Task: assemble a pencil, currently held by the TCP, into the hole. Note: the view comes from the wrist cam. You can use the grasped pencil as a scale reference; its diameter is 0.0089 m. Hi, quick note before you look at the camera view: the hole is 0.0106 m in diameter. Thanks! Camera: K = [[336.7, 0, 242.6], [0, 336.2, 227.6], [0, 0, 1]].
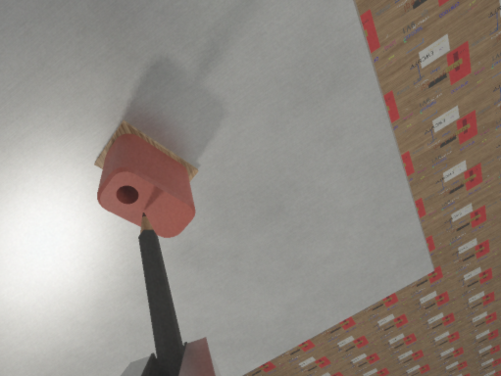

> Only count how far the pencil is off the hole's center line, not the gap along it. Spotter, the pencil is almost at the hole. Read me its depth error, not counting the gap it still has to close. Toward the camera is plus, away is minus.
-9.1 mm
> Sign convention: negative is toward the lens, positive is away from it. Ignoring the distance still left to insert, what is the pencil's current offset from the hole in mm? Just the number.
9.1
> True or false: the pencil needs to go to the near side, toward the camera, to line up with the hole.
True
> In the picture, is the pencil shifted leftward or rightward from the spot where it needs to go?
It's shifted rightward.
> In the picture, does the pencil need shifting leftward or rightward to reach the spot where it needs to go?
It needs shifting leftward.
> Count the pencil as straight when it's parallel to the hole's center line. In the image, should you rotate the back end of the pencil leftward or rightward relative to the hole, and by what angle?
Leftward, 6°
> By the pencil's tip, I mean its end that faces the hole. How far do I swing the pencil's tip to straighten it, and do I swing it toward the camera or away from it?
2°, toward the camera
